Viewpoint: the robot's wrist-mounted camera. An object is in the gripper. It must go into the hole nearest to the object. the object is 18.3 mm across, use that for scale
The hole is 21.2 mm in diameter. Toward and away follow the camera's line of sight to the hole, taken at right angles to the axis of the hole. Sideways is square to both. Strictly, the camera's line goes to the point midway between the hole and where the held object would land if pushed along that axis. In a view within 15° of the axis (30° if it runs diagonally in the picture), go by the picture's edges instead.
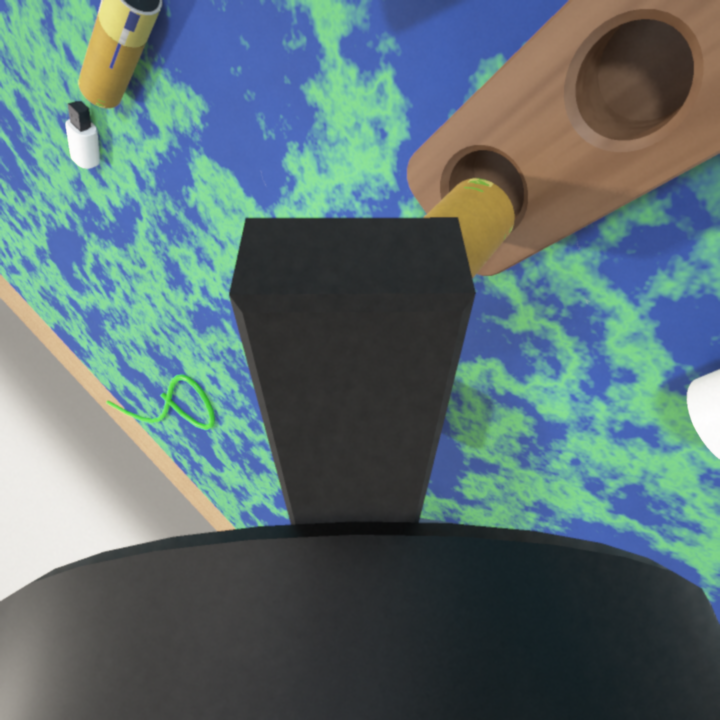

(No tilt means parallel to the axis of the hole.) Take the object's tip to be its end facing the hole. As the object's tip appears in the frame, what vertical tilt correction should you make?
Tip tilted down
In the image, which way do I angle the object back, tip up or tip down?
Tip down
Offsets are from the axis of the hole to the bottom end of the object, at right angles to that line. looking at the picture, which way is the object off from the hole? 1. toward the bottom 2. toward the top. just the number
1
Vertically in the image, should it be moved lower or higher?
Higher
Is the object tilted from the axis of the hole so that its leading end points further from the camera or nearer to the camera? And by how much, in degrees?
nearer, 3°
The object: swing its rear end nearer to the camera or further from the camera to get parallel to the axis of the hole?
nearer
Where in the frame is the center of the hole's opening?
[481, 194]
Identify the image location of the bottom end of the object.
[480, 212]
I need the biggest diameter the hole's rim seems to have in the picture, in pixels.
83 px
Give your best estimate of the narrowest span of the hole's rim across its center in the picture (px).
73 px
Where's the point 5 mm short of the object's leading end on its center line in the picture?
[471, 222]
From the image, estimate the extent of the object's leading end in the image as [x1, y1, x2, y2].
[448, 177, 515, 244]
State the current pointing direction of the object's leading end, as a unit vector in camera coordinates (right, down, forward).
[0.57, -0.64, 0.52]
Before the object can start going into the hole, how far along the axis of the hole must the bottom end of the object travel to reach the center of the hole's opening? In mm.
4.0 mm
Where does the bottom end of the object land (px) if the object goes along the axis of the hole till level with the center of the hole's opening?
[487, 206]
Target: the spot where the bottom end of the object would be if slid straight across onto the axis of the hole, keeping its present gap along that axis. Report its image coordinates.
[474, 200]
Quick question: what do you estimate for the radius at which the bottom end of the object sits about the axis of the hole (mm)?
3.4 mm
